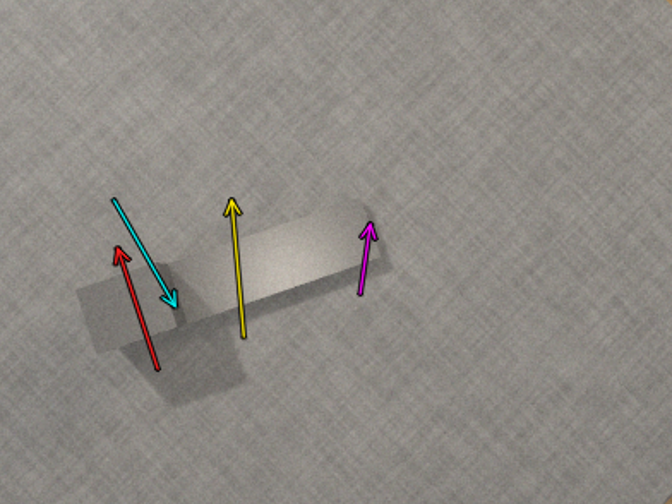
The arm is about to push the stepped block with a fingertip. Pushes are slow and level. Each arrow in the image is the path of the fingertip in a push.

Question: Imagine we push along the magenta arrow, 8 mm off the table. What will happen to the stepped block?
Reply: It slides, and turns counterclockwise by about 10° (seen from above).
